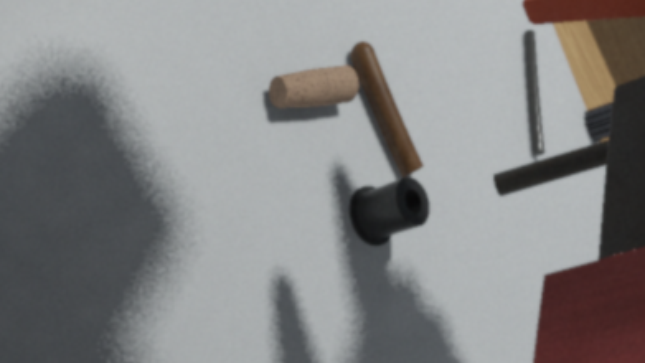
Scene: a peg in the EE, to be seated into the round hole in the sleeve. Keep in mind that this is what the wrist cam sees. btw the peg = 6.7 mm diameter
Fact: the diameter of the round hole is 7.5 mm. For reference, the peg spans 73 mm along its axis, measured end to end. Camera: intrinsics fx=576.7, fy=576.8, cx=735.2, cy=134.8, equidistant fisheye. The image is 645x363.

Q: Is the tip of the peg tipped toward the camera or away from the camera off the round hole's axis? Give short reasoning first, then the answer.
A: If it were straight, the peg would be seen about 58° from end-on
It's seen about 74° from end-on
Its rear end leans 74 - 58 = 16° away from the camera, so its tip points toward the camera
=> Toward
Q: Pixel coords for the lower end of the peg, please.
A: x=497, y=185
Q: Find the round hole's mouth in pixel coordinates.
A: x=414, y=201
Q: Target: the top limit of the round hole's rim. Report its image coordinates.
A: x=410, y=189
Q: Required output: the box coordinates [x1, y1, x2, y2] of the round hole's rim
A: [405, 189, 422, 213]
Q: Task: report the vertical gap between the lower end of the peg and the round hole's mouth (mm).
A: 31.4 mm
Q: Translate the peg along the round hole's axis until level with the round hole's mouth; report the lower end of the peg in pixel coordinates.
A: x=417, y=211
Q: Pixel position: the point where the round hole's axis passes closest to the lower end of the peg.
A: x=494, y=173
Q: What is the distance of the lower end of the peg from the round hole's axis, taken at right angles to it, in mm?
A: 3.3 mm
